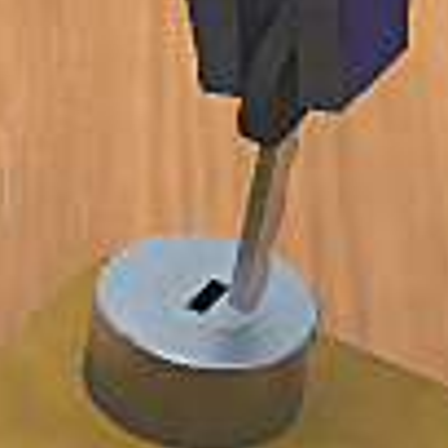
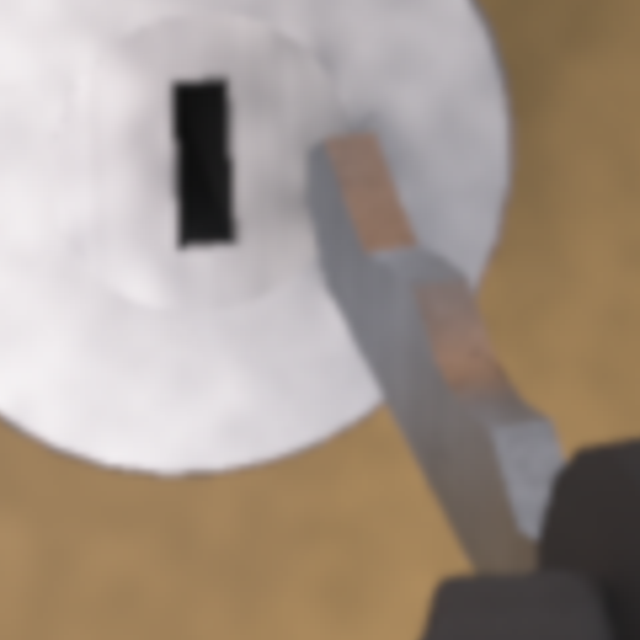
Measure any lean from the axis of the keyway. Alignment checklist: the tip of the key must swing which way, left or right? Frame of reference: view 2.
right

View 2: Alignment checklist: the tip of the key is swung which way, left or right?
left

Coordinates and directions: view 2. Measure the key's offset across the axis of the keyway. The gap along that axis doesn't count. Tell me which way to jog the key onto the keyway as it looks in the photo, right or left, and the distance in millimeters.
Left, 5.3 millimeters

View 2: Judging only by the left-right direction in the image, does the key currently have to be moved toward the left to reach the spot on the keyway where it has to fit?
Yes

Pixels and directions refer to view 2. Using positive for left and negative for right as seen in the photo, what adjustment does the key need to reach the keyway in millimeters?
+5.3 mm

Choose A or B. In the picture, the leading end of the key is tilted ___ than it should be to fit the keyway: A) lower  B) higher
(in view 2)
B

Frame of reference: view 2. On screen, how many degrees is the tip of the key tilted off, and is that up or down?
13°, up
